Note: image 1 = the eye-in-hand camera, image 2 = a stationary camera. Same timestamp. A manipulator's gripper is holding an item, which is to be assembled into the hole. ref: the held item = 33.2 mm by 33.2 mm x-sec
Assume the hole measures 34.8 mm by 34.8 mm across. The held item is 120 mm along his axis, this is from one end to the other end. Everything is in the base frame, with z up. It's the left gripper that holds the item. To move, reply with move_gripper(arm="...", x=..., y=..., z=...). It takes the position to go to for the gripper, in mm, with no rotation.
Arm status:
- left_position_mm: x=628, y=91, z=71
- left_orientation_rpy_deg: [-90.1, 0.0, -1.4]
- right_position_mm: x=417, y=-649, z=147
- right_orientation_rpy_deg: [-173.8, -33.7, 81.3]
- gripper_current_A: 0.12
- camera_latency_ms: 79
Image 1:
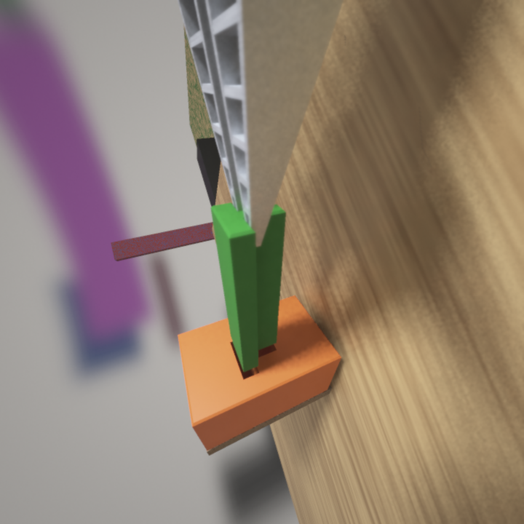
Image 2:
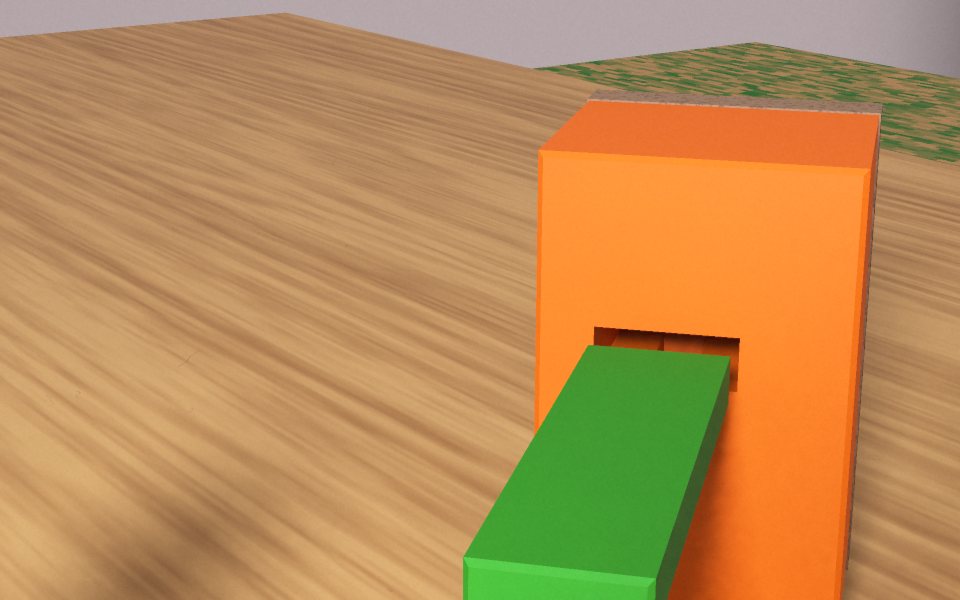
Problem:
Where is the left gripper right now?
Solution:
x=628, y=91, z=71
